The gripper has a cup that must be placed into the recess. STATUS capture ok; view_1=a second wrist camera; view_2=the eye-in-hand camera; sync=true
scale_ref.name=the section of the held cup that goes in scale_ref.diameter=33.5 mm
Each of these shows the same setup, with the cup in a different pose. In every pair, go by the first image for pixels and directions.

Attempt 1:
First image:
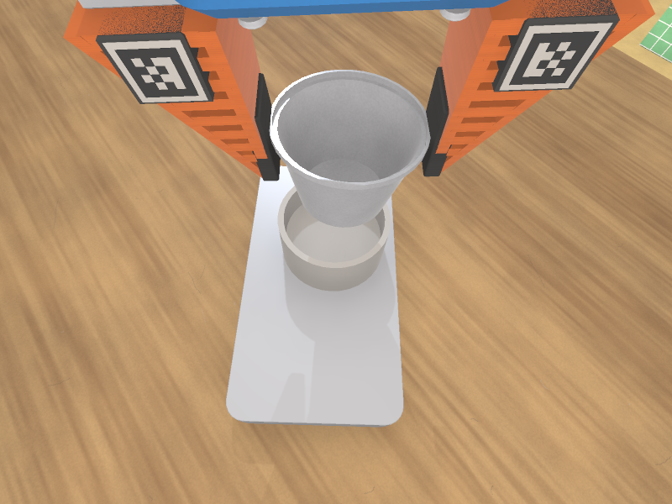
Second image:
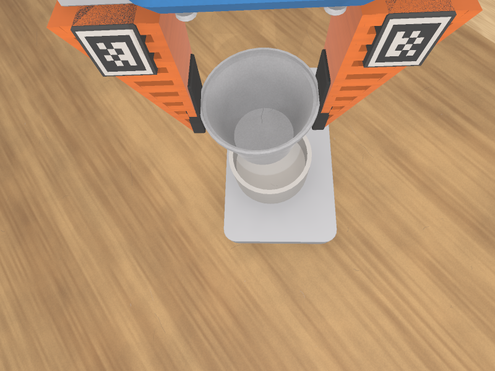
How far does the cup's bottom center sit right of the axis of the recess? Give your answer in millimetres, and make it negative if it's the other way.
+2.6
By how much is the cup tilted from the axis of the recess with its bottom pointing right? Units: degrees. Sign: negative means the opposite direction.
-1
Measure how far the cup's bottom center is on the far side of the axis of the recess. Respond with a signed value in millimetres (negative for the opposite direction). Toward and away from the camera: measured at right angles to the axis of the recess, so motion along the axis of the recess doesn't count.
-1.8

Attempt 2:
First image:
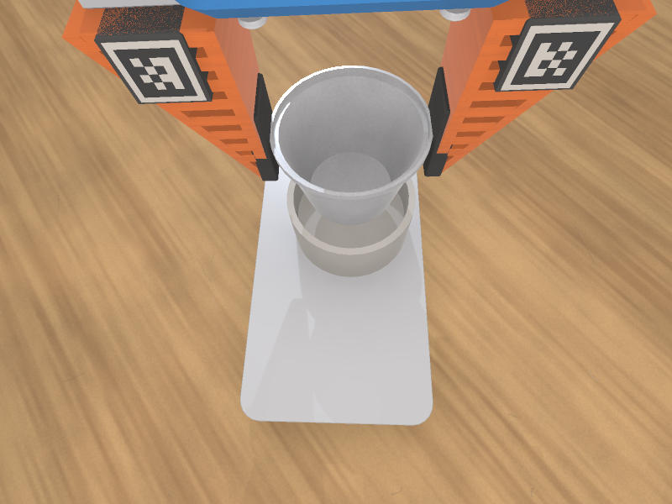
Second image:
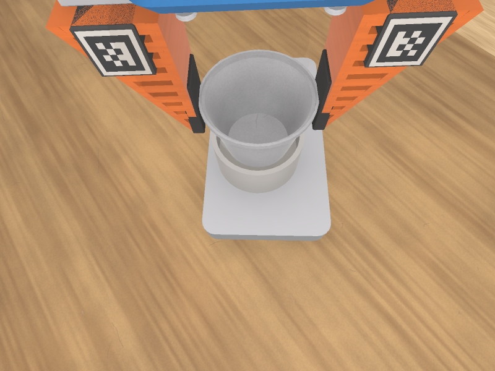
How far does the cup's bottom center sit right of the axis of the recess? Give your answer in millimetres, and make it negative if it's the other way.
-0.1
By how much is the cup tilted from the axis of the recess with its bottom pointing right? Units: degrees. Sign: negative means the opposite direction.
0
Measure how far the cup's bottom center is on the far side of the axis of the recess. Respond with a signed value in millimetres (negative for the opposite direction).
+3.8

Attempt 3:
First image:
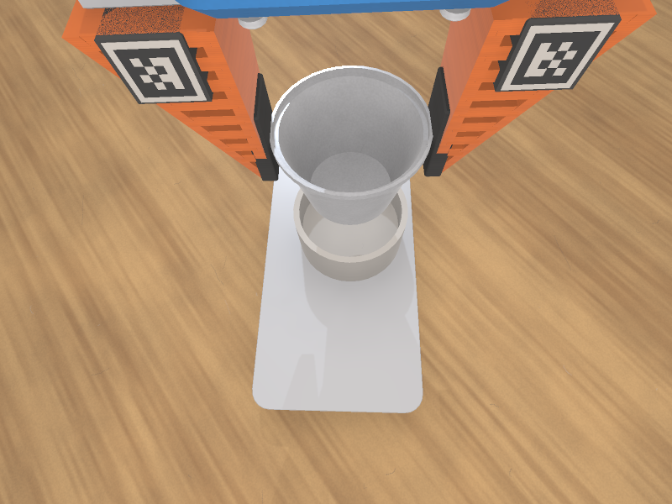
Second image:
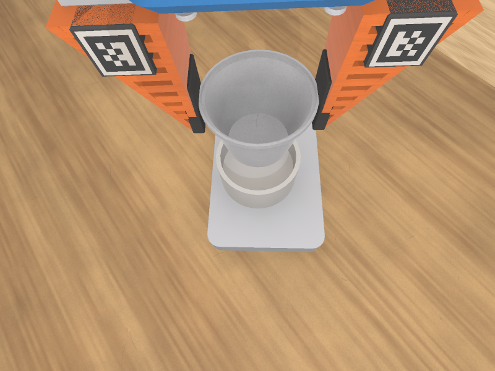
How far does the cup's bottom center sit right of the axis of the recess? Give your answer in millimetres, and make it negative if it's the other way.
0.0
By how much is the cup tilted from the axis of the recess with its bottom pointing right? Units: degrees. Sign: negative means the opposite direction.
0
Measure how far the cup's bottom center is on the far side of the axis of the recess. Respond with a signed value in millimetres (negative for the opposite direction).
0.0

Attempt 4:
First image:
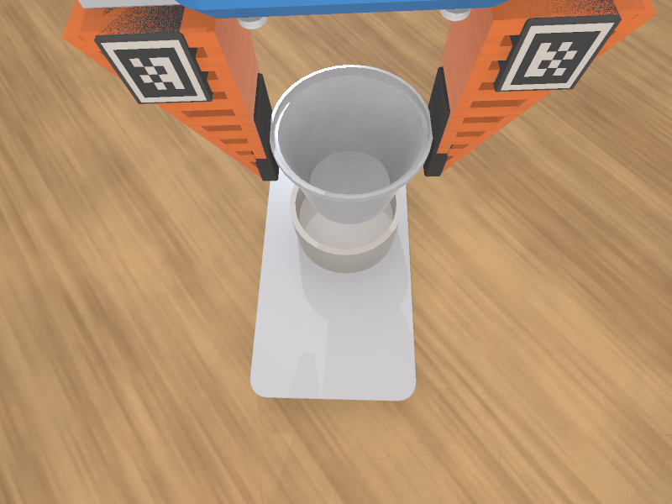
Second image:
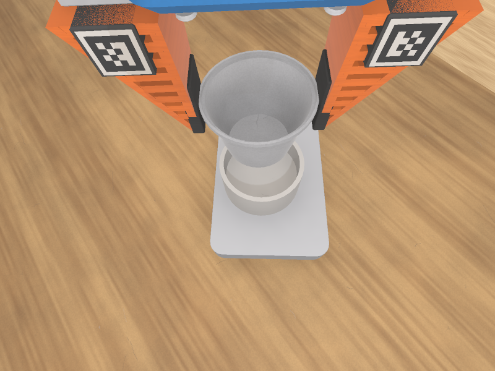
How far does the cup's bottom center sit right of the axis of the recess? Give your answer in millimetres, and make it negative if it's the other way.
+1.7
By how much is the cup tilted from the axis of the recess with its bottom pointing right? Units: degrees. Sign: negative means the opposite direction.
0
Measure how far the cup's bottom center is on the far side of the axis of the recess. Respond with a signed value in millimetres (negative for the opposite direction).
-3.1

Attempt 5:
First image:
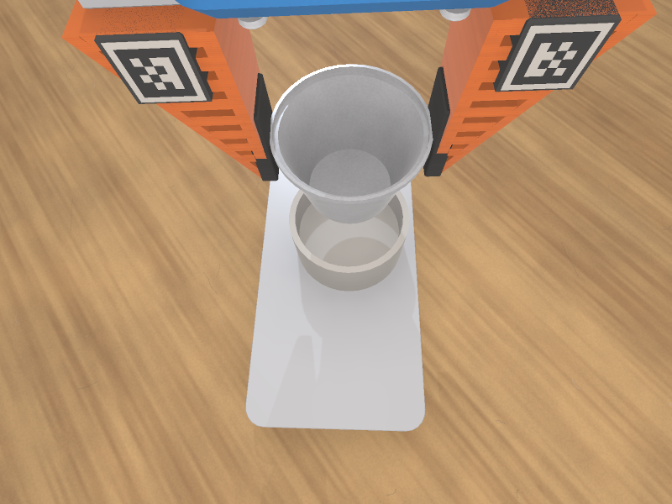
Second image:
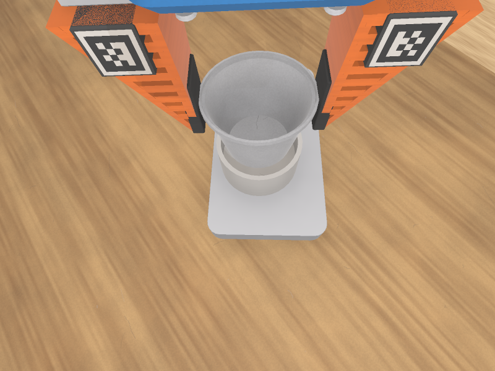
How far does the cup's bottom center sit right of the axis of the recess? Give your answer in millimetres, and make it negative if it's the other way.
+0.5
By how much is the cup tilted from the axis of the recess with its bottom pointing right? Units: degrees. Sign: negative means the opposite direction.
0
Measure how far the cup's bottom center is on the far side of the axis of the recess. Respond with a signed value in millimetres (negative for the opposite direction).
+7.3

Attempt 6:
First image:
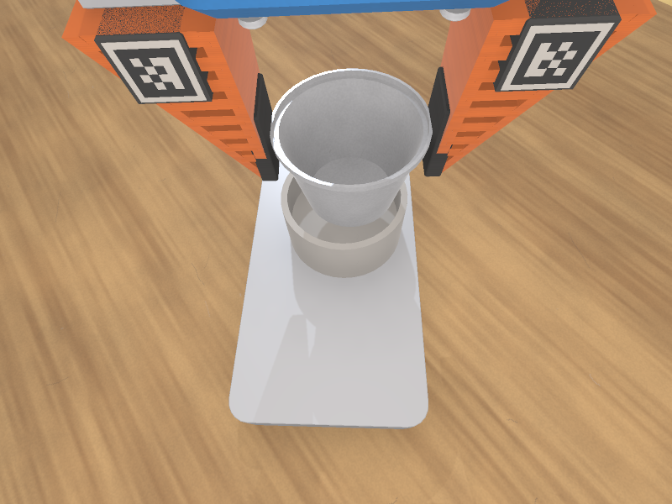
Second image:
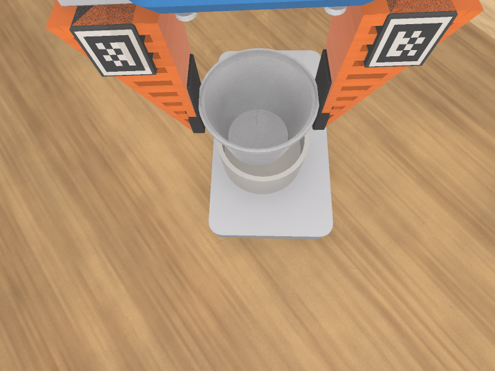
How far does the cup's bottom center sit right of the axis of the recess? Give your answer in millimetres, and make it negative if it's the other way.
+2.6
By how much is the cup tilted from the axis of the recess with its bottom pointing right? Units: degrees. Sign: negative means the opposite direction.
0
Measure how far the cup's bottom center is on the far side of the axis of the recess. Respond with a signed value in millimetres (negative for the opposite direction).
+0.3
